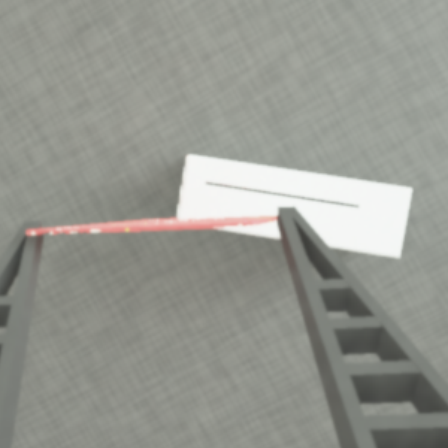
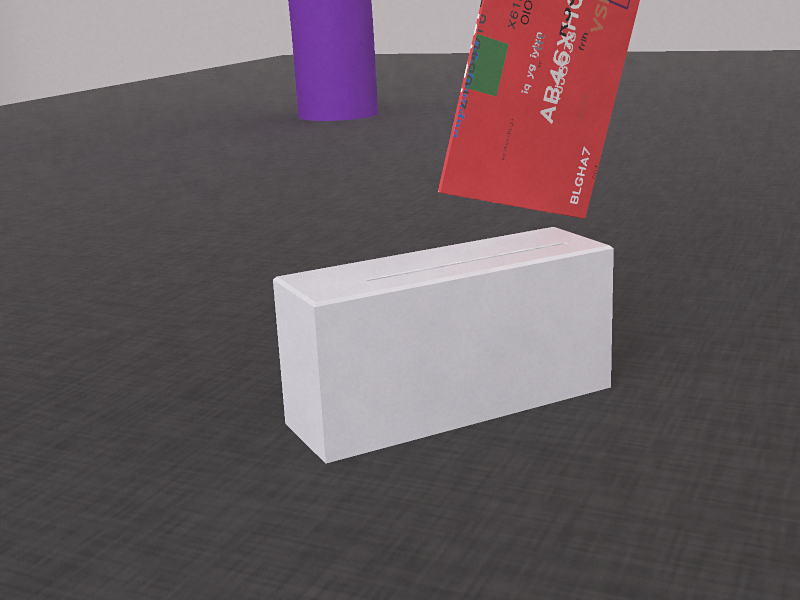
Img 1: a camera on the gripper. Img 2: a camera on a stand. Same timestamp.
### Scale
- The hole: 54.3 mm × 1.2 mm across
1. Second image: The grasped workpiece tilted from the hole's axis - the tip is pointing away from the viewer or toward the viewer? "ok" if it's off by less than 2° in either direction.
toward

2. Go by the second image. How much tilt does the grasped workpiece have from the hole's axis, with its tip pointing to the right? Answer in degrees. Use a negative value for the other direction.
-14

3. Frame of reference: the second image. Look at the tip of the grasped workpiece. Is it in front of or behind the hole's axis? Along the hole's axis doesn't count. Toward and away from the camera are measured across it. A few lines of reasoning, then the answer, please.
Tip at (516, 206), hole at (470, 260)
Gap along the axis ≈ 8.1 mm
Pushed straight in, it lands at (516, 237)
Its miss has a component of 21.7 px away from the viewer
Scale that way ≈ 1.07 px/mm
Offset = 21.7 / 1.07 = 20.3 mm
=> behind

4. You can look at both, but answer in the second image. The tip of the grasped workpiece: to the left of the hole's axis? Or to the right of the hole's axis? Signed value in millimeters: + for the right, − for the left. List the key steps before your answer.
Tip at (516, 206), hole at (470, 260)
Gap along the axis ≈ 8.1 mm
Pushed straight in, it lands at (516, 237)
Its miss has a component of 46.2 px to the right
Scale that way ≈ 4.11 px/mm
Offset = 46.2 / 4.11 = 11.2 mm
=> 11.2

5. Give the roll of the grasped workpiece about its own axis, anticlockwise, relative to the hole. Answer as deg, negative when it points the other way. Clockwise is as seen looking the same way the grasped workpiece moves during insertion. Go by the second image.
12
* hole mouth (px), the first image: (281, 194)
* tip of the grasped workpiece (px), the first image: (221, 218)
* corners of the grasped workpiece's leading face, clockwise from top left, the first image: (151, 219), (297, 213), (297, 216), (151, 222)
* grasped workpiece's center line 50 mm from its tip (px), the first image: (179, 223)
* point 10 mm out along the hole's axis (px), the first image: (286, 195)
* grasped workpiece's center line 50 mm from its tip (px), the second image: (564, 5)
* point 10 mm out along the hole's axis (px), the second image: (469, 219)
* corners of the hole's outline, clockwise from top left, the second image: (370, 278), (560, 242), (563, 243), (372, 279)
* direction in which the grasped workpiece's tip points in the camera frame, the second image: [-0.22, 0.96, 0.16]
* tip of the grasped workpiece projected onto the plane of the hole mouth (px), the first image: (219, 216)

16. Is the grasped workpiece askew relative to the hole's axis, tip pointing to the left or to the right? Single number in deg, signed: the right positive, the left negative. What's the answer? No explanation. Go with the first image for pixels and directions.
17

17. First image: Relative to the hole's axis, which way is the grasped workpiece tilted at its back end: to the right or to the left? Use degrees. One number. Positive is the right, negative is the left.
-17
